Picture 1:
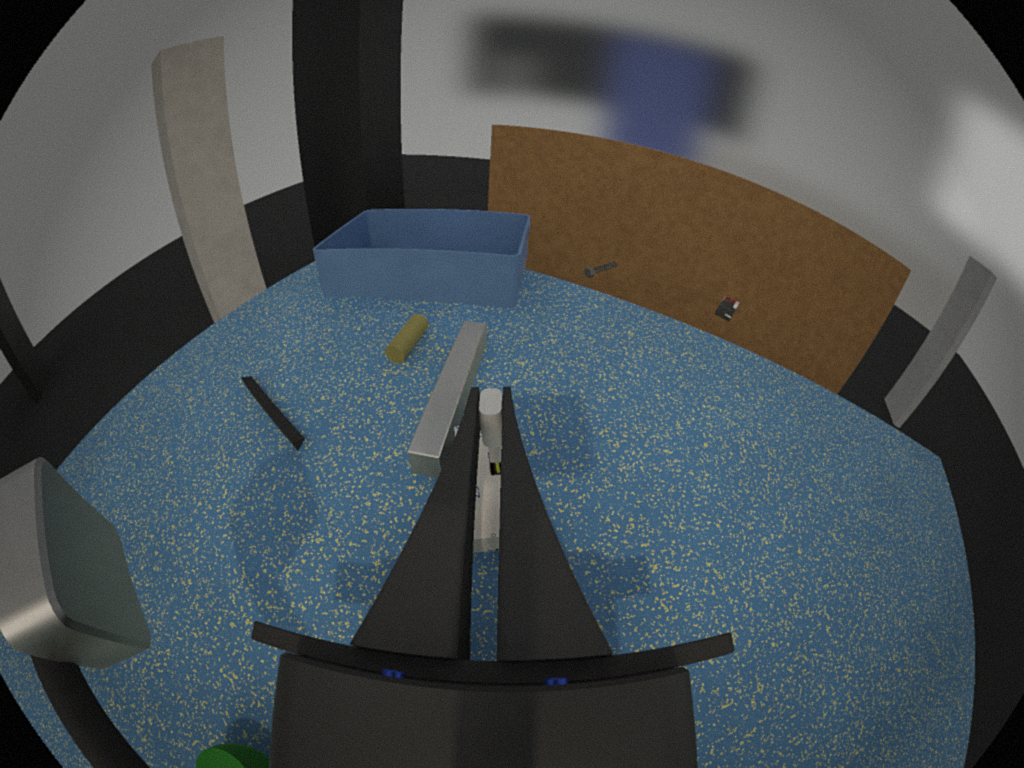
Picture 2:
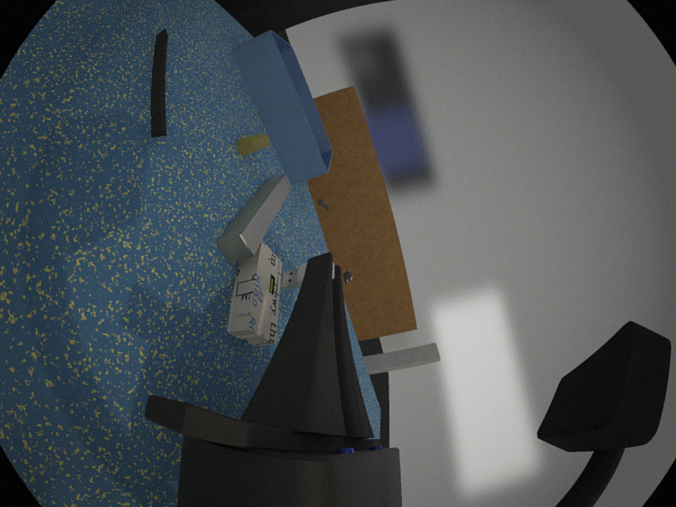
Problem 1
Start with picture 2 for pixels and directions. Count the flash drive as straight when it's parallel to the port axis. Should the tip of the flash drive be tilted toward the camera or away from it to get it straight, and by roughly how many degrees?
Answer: Toward the camera, 4°
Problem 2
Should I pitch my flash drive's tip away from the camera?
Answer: No.
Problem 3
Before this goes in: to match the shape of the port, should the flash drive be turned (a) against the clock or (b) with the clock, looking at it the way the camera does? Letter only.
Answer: a
